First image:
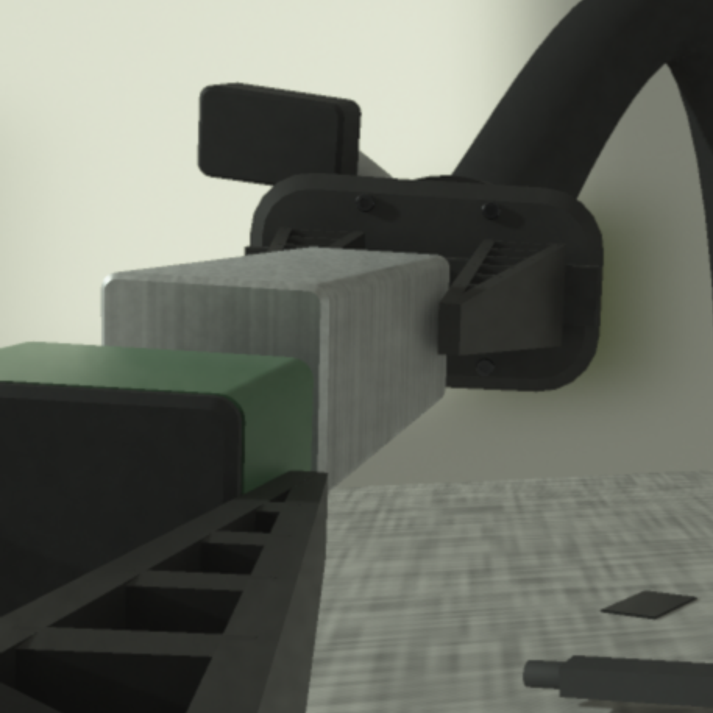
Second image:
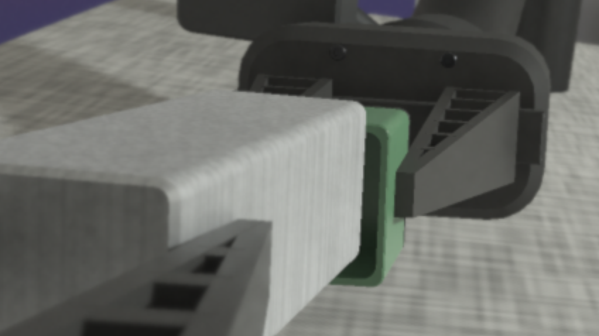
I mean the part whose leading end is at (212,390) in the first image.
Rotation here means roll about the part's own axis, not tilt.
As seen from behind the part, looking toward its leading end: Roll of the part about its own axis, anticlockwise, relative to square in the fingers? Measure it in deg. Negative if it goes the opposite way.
0
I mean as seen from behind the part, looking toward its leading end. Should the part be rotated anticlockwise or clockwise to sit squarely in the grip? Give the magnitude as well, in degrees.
0°
